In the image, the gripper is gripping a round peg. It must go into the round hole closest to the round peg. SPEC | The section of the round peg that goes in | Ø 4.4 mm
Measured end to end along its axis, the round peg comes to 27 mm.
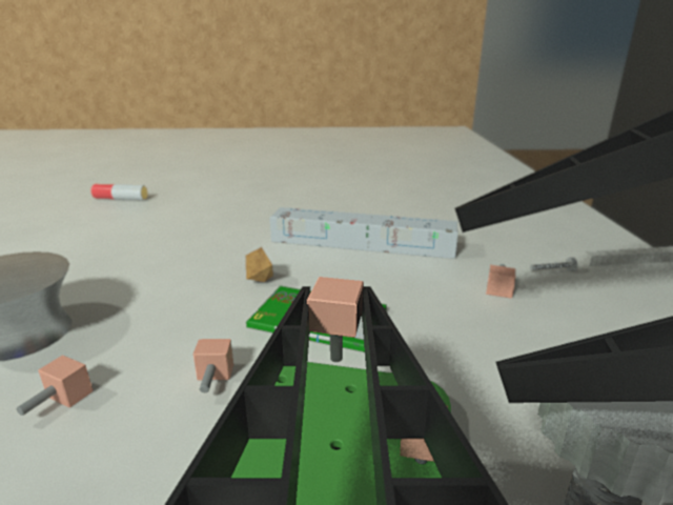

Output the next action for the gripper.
It's lined up and straight, so guide it straight in.

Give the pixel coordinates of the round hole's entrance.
[336, 444]

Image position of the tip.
[336, 359]

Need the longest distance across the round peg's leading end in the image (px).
13

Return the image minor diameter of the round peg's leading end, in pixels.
8

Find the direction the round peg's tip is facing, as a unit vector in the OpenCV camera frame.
[0.00, 0.91, 0.42]

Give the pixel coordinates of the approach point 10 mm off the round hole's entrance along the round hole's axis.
[336, 424]

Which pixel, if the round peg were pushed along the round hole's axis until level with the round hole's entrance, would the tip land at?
[336, 444]

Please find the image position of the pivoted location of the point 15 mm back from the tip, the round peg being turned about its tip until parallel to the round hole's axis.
[336, 322]
